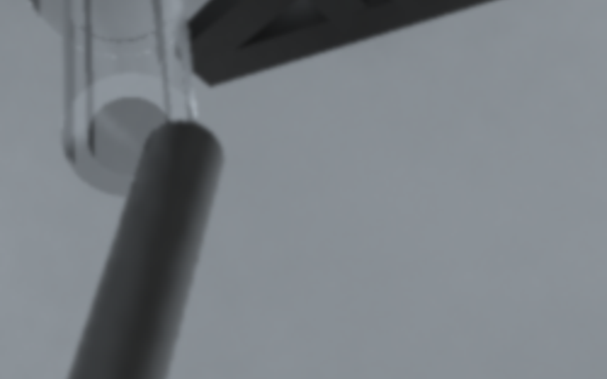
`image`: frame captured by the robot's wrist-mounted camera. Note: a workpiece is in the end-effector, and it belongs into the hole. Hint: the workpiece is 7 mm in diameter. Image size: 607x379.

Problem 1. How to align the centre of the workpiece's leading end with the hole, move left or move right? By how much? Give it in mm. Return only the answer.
left, 4.5 mm

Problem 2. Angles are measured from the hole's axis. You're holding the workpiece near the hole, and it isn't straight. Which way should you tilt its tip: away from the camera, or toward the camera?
toward

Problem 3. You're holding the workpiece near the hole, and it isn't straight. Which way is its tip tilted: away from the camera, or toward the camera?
away

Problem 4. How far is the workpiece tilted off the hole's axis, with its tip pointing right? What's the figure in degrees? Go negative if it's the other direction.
10

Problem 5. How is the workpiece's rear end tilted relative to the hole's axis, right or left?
left

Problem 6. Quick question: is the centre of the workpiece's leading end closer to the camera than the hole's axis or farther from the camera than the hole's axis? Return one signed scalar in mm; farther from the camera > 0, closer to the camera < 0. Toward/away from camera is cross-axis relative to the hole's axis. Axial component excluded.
-1.8

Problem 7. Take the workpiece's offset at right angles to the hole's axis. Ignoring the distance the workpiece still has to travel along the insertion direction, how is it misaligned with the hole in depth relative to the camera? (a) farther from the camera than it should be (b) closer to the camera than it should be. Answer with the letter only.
b

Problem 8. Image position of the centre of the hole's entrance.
(129, 136)

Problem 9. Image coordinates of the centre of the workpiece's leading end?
(183, 158)

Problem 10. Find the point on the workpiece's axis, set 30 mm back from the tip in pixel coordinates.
(128, 341)

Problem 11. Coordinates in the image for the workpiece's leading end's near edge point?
(181, 119)

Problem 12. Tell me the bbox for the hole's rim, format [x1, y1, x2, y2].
[87, 96, 172, 174]

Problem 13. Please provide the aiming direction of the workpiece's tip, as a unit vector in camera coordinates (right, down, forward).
[0.18, -0.64, 0.75]

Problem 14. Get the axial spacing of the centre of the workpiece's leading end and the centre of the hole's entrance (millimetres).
7.9 mm

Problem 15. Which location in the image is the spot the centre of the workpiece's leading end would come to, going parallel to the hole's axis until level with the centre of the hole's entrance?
(179, 113)
